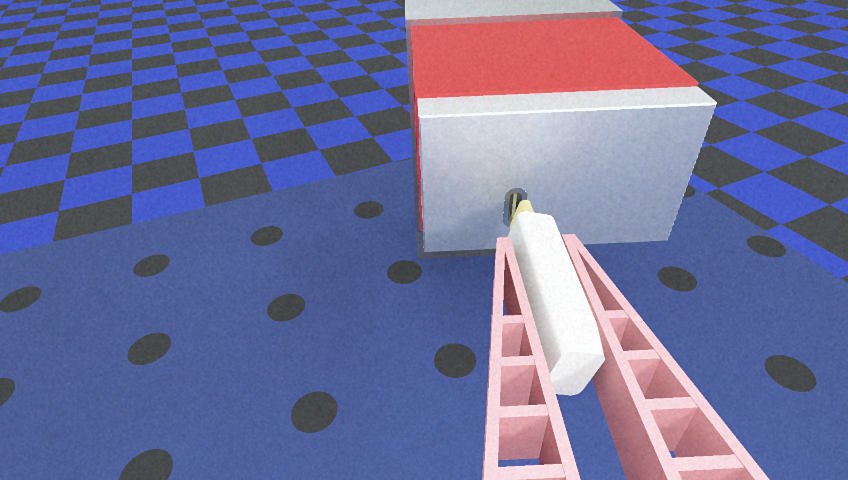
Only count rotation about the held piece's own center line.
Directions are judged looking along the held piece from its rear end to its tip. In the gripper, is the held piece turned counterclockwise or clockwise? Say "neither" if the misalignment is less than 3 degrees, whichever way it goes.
Clockwise
